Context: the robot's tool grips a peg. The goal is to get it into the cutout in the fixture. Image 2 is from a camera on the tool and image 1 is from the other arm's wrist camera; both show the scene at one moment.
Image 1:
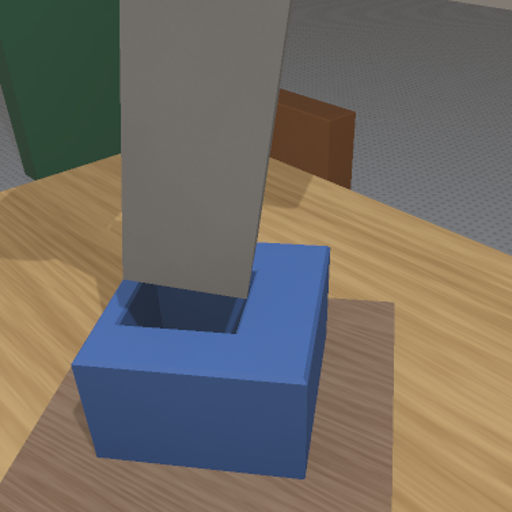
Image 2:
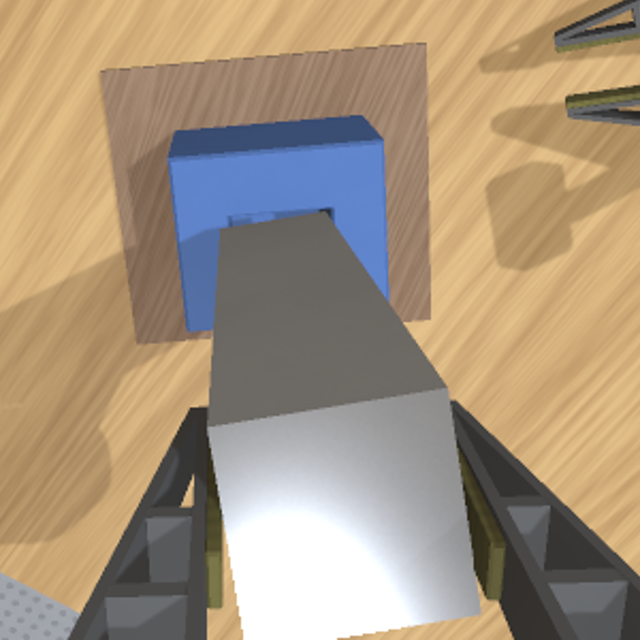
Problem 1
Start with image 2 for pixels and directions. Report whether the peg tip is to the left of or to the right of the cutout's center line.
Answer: Left
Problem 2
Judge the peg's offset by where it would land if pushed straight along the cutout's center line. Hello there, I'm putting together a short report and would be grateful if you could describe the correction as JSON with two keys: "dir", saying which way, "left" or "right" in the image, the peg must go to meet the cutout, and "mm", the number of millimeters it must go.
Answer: {"dir": "right", "mm": 2}
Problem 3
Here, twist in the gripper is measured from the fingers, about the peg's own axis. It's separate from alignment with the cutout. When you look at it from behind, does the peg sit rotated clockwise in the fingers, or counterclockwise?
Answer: counterclockwise
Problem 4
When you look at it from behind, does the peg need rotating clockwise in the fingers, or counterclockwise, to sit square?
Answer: clockwise
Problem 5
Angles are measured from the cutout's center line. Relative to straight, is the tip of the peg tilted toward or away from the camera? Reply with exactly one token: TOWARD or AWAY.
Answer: AWAY
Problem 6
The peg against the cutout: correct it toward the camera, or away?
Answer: away
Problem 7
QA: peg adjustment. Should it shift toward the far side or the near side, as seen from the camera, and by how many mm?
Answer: Far side, 3 mm
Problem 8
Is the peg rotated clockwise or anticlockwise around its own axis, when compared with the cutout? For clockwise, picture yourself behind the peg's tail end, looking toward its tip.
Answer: Anticlockwise
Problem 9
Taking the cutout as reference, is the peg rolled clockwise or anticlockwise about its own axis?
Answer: Anticlockwise
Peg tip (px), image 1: [195, 256]
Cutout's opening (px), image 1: [190, 294]
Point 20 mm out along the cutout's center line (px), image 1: [184, 243]
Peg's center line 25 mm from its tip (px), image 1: [200, 187]
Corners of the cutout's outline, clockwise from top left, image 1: [152, 262], [256, 268], [235, 332], [118, 323]
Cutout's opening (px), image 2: [283, 260]
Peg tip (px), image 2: [281, 271]
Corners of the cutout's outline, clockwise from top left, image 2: [228, 217], [331, 208], [336, 302], [237, 310]
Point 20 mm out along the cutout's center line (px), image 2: [288, 284]
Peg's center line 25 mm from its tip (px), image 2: [286, 292]
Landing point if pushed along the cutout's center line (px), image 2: [278, 255]
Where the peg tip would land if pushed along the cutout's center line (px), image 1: [198, 291]
